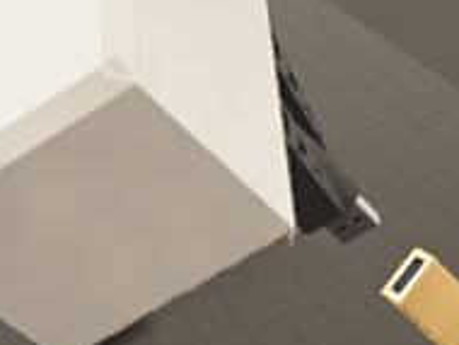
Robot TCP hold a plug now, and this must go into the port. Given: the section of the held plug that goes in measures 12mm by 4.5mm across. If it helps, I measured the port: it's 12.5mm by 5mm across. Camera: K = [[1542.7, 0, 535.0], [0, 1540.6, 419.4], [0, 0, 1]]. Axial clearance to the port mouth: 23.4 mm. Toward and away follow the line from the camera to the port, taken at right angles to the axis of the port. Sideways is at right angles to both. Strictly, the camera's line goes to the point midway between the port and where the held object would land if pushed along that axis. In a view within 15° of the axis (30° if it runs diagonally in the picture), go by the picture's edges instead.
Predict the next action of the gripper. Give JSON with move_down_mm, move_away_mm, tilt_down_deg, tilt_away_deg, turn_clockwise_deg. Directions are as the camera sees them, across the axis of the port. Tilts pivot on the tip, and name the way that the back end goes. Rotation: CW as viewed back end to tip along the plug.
{"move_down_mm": 0.0, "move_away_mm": 0.0, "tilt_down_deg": 0, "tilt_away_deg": 0, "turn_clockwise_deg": -34}
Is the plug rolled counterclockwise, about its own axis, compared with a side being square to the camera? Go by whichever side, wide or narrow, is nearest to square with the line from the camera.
No
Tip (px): (360, 229)
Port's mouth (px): (407, 275)
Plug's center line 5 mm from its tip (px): (350, 219)
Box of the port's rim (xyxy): [389, 255, 426, 295]
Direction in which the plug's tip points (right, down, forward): [0.48, 0.46, 0.74]
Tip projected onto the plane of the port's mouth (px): (407, 275)
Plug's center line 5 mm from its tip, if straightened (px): (350, 219)
